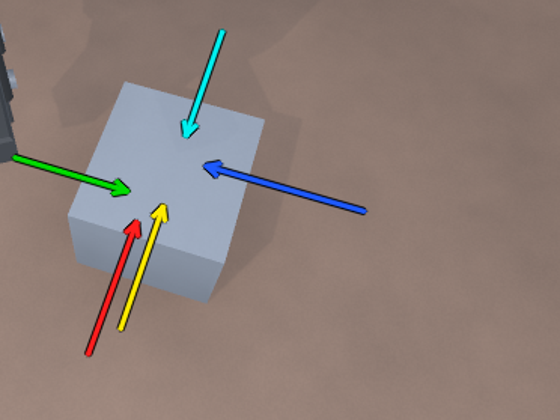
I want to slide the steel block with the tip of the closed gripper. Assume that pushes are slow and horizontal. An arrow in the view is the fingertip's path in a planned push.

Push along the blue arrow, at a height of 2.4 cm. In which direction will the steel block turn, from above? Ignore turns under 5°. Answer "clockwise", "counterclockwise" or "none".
counterclockwise
